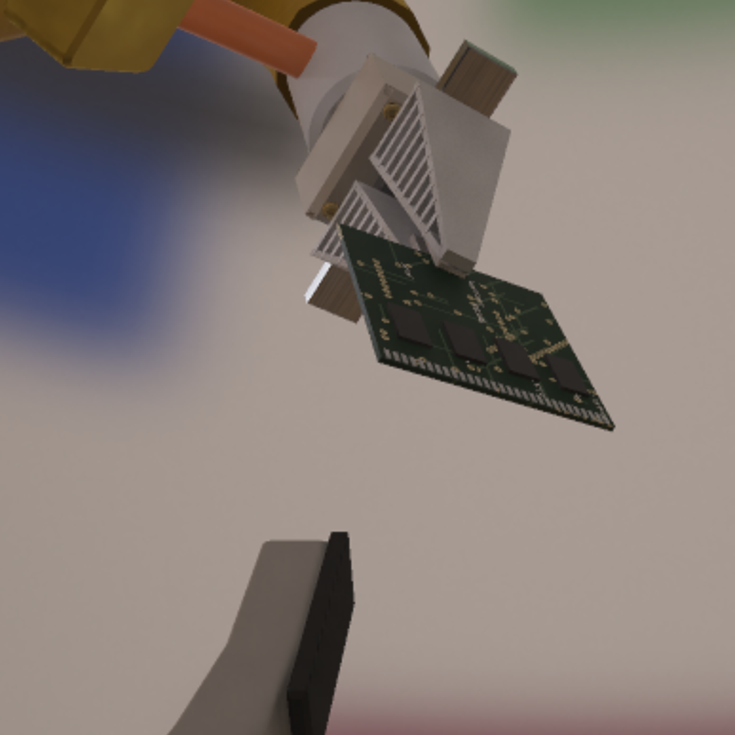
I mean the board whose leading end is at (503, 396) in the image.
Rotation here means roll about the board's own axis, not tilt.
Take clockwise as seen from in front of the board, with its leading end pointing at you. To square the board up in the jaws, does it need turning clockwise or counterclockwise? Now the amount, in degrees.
clockwise, 5.8°
